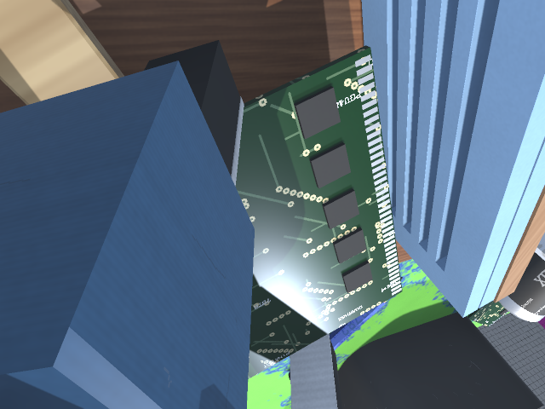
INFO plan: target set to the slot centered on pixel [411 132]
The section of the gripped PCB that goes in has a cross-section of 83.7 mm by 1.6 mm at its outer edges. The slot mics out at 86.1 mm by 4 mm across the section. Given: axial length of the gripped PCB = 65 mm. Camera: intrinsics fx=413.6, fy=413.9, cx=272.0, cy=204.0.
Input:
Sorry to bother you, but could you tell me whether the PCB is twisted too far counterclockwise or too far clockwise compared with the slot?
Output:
Counterclockwise

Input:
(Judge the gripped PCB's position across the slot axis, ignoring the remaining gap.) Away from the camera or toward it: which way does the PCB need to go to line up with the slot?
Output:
toward

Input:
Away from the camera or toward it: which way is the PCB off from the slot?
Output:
away

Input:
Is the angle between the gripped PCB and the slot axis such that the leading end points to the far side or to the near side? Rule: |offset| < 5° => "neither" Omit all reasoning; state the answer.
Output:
neither

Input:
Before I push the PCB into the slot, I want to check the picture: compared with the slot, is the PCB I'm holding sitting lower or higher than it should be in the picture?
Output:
lower

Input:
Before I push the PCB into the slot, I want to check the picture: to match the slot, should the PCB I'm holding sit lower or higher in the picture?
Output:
higher

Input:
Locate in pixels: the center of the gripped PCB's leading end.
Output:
(389, 197)

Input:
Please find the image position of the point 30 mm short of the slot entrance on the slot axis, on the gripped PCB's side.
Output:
(304, 187)

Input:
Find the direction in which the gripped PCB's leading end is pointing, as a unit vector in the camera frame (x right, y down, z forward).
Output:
[0.88, -0.45, 0.12]

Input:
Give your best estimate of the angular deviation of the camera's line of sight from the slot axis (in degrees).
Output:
63°

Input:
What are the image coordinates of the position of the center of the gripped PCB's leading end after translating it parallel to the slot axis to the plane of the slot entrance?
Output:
(418, 181)

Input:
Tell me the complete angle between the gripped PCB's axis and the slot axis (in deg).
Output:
1°
